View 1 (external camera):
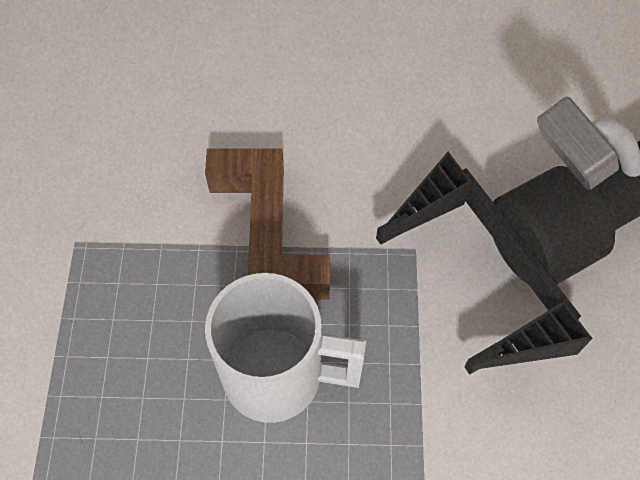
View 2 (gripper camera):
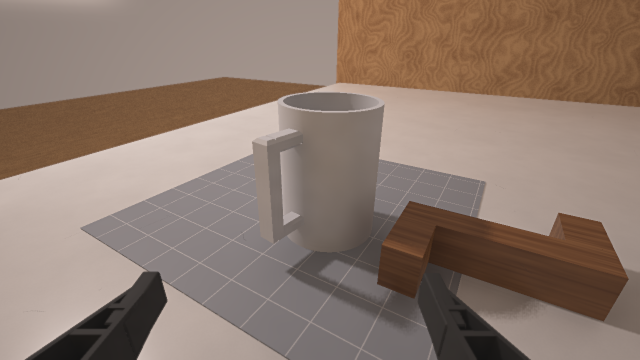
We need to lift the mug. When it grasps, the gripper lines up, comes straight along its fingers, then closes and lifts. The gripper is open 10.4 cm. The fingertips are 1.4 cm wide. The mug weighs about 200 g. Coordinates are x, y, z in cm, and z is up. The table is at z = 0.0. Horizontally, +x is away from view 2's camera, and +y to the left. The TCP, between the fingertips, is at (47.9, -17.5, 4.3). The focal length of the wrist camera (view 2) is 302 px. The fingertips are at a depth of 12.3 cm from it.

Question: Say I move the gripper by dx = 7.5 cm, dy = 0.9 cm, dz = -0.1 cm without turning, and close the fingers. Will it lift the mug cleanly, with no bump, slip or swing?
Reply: Yes.
